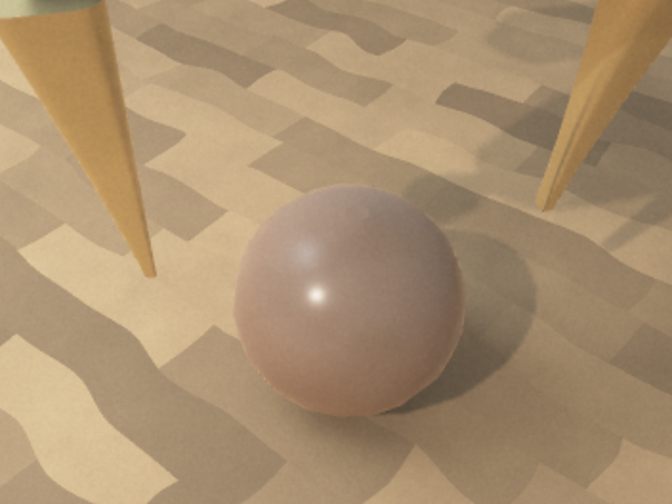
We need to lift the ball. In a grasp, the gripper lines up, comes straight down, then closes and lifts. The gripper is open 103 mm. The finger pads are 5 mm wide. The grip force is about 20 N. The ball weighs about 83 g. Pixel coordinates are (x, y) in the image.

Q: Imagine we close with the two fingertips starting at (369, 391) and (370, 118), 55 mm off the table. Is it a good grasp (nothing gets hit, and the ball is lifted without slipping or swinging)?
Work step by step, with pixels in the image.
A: Way in: clear.
The fingers overlap it by 9 mm from their tips.
They meet a corner or a slope.
That's too steep for friction to hold.
Answer: No.
